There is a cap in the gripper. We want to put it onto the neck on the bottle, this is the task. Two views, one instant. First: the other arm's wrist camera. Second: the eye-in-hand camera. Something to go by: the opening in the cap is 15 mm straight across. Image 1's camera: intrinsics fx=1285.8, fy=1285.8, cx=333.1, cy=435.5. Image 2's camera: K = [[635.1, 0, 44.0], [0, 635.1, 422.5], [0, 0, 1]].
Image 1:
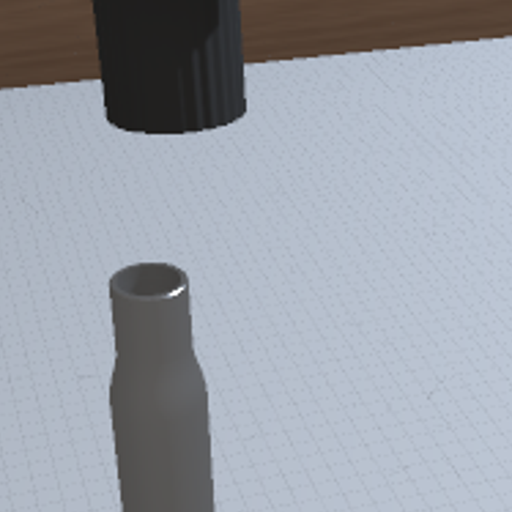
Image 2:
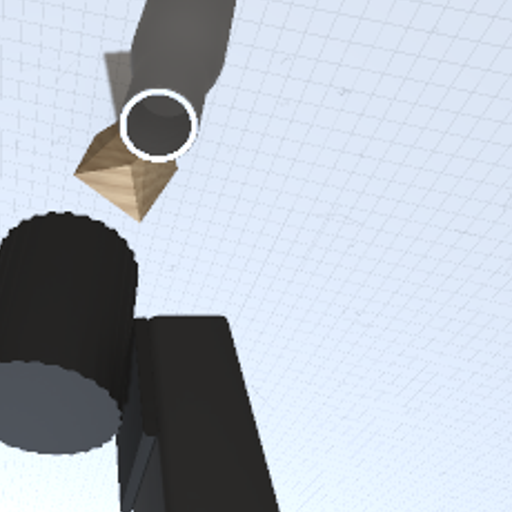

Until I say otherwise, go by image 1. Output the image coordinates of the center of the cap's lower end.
(176, 113)
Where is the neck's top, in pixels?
(148, 279)
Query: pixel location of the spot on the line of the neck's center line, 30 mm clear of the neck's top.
(133, 104)
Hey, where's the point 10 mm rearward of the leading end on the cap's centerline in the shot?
(170, 44)
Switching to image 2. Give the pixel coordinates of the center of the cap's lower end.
(67, 269)
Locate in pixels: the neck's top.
(158, 126)
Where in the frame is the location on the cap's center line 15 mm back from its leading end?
(51, 349)
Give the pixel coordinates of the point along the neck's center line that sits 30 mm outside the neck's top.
(124, 252)
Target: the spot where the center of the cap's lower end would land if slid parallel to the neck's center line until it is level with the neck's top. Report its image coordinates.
(108, 145)
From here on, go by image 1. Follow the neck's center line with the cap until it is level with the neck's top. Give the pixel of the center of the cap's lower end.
(189, 296)
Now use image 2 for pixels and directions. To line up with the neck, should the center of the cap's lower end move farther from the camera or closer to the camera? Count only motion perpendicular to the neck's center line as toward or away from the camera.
Closer
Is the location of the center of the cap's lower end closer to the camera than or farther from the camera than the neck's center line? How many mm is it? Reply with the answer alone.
5.7 mm farther
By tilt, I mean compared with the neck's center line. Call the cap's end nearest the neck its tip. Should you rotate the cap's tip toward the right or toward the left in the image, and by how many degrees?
Toward the right, 5°
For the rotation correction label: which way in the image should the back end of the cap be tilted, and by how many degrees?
Left, 5°
